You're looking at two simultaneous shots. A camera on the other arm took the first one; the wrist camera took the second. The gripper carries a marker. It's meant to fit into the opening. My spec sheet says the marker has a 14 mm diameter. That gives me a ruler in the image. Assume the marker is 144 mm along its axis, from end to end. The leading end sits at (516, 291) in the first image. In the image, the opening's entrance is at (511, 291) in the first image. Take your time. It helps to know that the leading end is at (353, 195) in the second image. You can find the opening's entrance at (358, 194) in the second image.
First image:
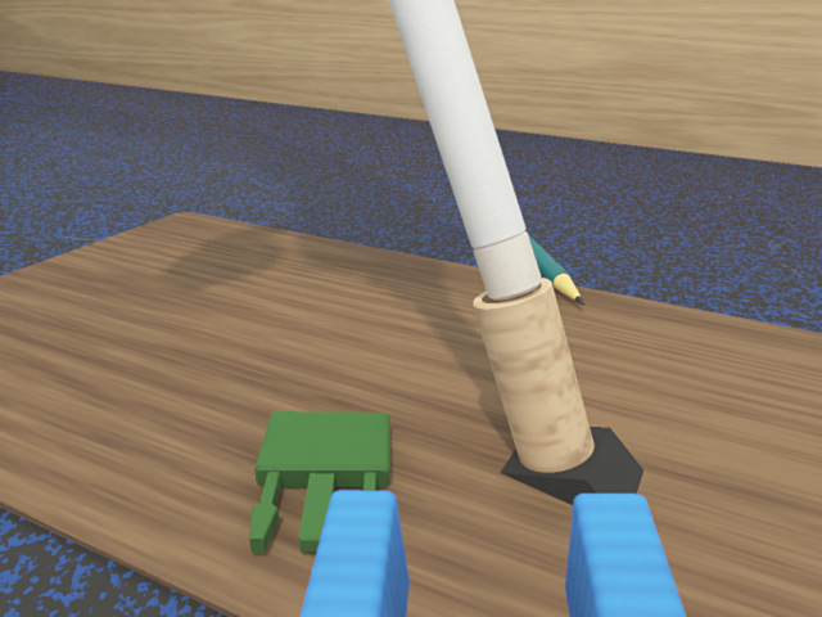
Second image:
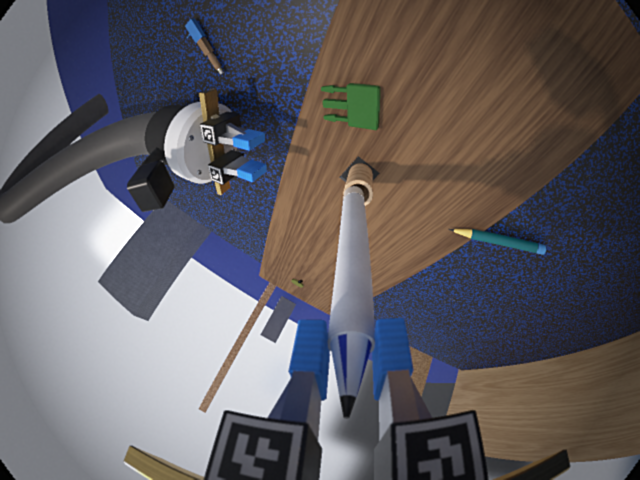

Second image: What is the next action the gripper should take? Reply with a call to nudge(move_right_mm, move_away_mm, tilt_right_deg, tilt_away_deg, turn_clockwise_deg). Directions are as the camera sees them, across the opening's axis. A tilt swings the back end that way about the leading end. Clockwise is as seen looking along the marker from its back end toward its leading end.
nudge(3.1, -1.1, -4, 2, 0)
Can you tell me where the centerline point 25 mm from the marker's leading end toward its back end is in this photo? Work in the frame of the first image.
(485, 197)
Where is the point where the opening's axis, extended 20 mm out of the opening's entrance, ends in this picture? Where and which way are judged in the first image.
(490, 218)
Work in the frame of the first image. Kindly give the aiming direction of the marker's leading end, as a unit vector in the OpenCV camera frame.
[0.34, 0.92, 0.17]
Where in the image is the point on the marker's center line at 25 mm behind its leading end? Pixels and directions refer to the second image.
(353, 208)
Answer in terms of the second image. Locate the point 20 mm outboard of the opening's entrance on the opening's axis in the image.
(356, 205)
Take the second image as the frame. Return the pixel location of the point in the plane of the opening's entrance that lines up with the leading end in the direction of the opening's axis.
(353, 194)
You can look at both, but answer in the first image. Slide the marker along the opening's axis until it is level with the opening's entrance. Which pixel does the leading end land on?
(516, 293)
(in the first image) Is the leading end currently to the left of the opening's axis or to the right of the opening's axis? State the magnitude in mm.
1.3 mm right
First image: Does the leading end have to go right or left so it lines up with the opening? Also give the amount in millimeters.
1.3 mm left
